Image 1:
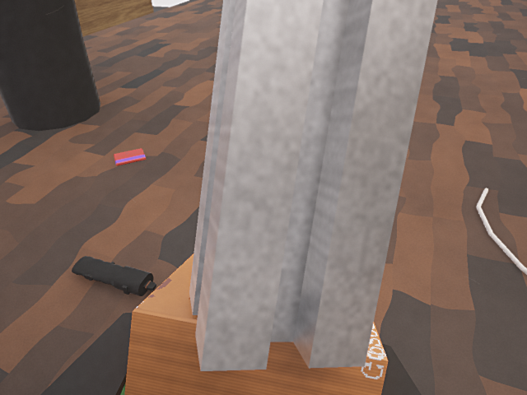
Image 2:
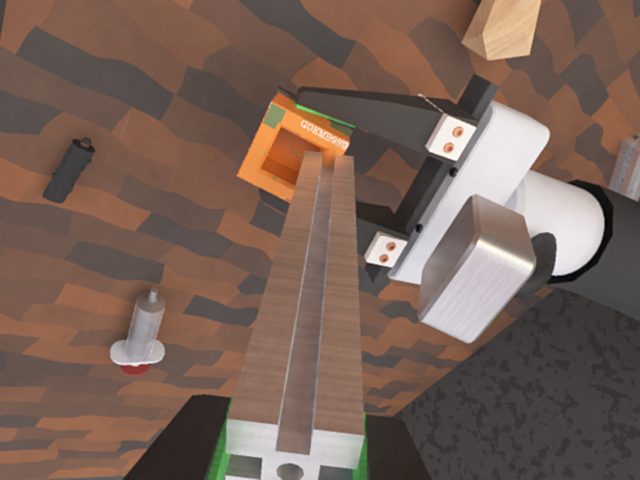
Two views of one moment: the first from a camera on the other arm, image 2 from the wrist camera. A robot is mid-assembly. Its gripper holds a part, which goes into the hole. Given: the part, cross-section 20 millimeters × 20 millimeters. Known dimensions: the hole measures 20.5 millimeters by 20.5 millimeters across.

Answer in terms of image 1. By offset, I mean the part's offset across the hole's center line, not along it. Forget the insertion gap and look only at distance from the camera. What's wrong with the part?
Too close to the camera.

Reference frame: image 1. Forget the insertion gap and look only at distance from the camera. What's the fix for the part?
Move it away from the camera.
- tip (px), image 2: [326, 176]
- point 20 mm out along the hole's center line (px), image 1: [285, 177]
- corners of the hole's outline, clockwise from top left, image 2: [280, 127], [324, 150], [302, 191], [259, 169]
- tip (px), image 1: [265, 324]
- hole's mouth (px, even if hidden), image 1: [269, 285]
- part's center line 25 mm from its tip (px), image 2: [324, 198]
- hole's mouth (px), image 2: [291, 160]
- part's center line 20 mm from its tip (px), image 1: [286, 184]
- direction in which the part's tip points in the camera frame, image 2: [0.05, -0.45, 0.89]

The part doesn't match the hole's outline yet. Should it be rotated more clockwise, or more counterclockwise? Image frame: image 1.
It should be rotated more clockwise.
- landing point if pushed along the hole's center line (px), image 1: [265, 328]
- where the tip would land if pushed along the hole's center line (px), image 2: [326, 176]
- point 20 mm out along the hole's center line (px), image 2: [286, 175]
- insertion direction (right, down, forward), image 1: [-0.14, 0.98, 0.15]
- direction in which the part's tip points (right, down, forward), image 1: [-0.14, 0.98, 0.15]
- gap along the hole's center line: 0.6 mm
